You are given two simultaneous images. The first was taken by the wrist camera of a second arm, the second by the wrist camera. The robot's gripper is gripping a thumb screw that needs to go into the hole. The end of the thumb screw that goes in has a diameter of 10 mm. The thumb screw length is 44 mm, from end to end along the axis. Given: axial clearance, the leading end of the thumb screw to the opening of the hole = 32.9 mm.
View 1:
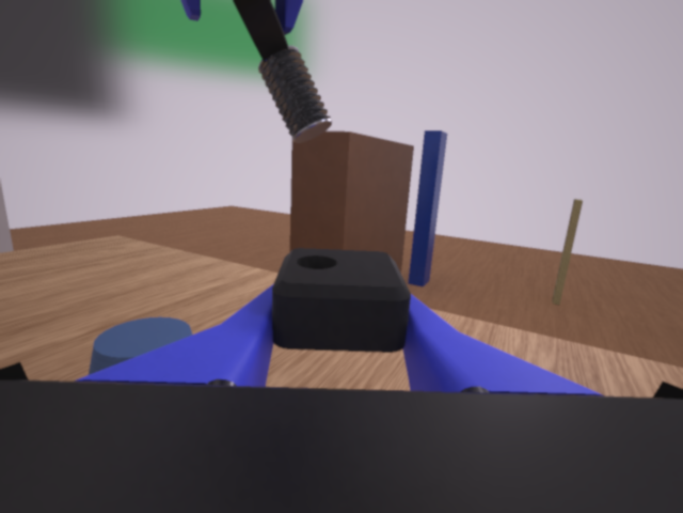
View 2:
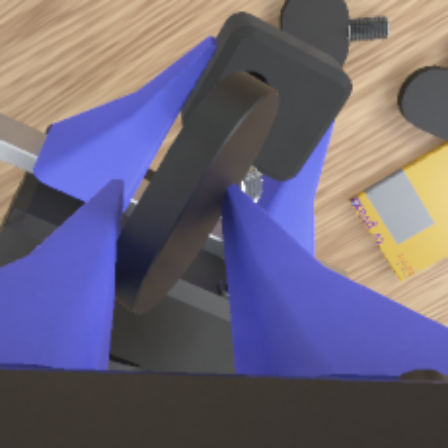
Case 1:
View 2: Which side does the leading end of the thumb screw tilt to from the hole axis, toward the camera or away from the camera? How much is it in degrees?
Away, 29°
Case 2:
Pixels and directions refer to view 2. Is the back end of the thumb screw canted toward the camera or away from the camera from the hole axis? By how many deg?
Toward, 29°
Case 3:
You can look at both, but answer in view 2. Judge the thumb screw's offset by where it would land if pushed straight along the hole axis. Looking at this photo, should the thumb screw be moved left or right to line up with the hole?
It should be moved right.
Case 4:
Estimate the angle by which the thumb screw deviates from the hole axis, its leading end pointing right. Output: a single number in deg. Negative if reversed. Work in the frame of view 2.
11
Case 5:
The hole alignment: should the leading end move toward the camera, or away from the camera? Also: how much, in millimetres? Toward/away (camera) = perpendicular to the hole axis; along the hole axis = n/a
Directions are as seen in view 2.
Toward, 5.2 mm
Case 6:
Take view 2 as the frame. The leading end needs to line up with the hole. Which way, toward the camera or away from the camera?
Toward
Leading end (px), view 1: (313, 132)
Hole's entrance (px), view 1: (316, 262)
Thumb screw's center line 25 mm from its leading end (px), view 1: (261, 23)
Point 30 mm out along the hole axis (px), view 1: (320, 146)
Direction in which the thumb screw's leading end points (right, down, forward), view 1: [0.43, 0.90, 0.09]
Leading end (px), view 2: (238, 185)
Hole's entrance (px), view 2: (247, 93)
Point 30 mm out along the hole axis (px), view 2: (265, 145)
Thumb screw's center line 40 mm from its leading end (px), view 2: (173, 198)
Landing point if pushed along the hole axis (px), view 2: (224, 120)
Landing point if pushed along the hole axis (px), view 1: (309, 273)
